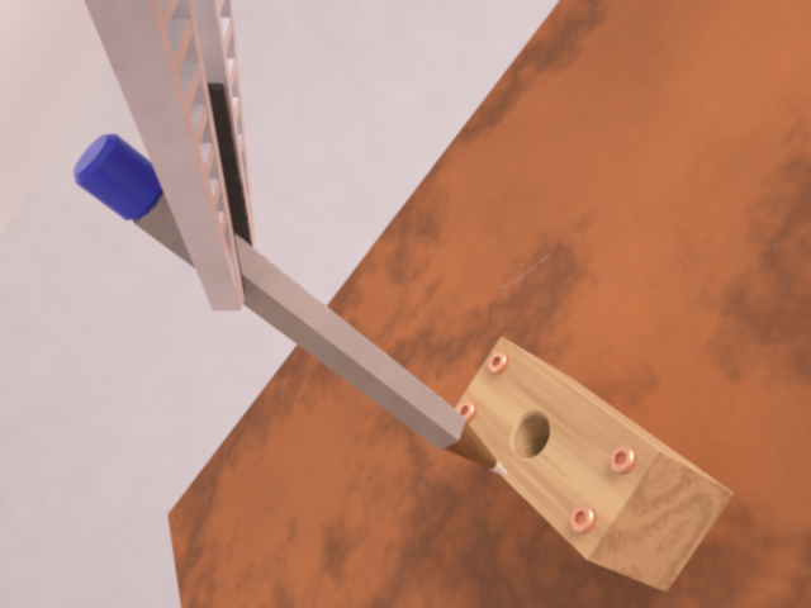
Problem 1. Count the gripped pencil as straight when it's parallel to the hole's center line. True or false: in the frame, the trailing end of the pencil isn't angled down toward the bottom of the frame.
True
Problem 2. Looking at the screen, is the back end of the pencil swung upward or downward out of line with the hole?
upward
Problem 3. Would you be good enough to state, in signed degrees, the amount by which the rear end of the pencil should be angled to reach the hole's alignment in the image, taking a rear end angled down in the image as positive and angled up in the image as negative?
+9°
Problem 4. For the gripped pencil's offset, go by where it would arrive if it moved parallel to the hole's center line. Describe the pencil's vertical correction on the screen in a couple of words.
Move it up
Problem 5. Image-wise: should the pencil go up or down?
Up
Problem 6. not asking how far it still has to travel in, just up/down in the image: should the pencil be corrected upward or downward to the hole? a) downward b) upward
b
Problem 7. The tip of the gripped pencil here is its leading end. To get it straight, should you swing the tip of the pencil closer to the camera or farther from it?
closer
